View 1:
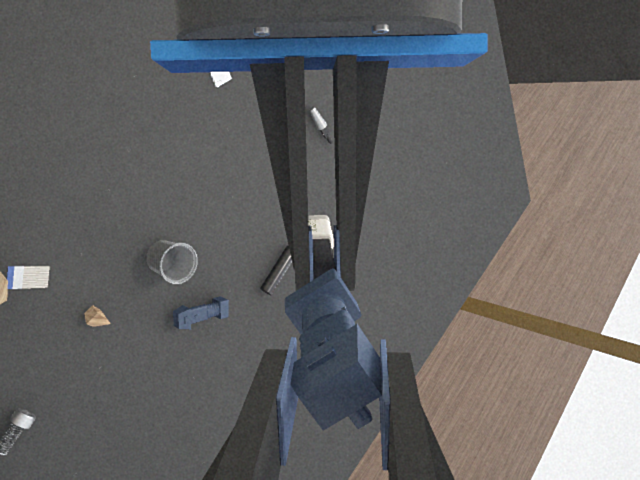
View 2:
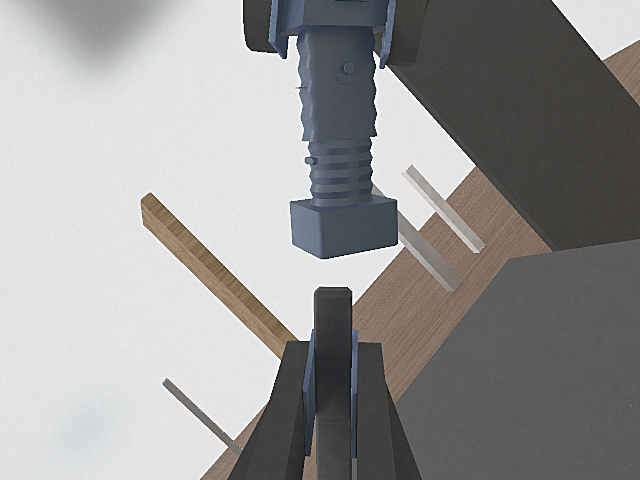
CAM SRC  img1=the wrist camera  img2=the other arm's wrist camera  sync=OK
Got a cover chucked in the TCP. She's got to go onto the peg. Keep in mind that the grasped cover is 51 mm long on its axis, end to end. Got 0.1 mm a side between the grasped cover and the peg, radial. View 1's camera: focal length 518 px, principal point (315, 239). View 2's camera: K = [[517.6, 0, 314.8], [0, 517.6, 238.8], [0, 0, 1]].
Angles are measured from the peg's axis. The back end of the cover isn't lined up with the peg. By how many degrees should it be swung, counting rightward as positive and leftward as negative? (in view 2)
+2°

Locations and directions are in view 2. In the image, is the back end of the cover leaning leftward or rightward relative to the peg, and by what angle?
Leftward, 2°

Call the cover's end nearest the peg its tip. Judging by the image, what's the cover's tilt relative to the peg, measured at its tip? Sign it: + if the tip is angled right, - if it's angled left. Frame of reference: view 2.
2°

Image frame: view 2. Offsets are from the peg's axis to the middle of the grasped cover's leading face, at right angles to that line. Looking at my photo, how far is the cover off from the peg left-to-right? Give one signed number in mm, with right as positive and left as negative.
+2.3 mm

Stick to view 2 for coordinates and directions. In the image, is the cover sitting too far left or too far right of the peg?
Right
